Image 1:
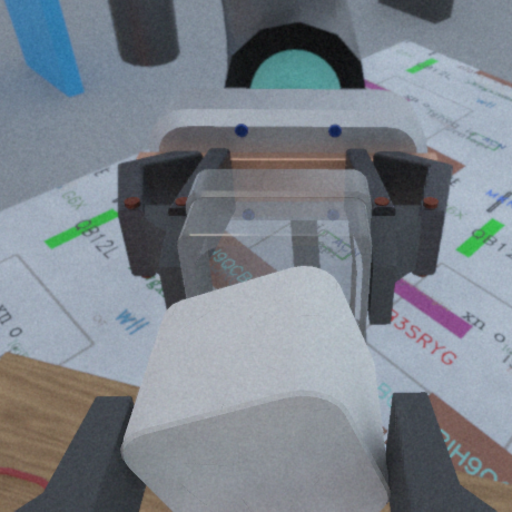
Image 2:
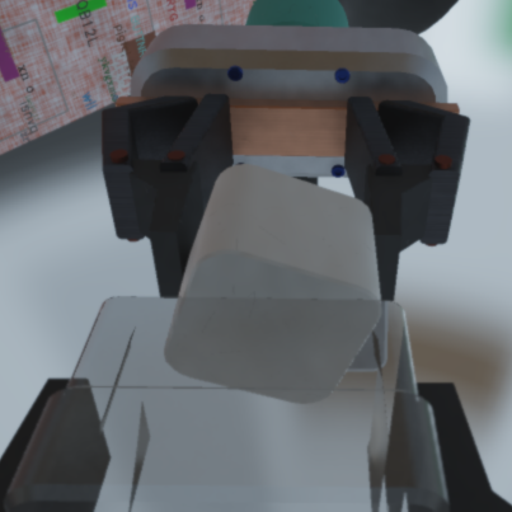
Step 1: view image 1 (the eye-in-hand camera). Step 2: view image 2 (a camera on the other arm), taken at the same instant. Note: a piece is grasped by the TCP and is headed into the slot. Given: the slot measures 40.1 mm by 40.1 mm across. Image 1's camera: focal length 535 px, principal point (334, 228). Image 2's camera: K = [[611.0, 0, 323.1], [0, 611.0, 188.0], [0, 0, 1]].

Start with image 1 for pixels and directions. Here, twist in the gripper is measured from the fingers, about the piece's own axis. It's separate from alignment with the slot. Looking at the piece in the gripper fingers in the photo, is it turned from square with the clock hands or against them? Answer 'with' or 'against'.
against
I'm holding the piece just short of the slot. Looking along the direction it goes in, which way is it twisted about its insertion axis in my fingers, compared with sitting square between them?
Counterclockwise
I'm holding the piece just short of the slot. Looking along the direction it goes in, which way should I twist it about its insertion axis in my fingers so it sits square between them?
Clockwise
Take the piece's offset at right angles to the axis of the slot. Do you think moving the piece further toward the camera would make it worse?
Yes
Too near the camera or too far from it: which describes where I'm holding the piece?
Too near the camera.
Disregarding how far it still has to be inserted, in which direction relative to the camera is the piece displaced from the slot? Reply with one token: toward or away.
toward
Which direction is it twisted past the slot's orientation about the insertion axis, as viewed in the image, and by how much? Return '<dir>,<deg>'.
counterclockwise,20
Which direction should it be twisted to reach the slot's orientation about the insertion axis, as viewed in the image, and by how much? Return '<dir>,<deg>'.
clockwise,20
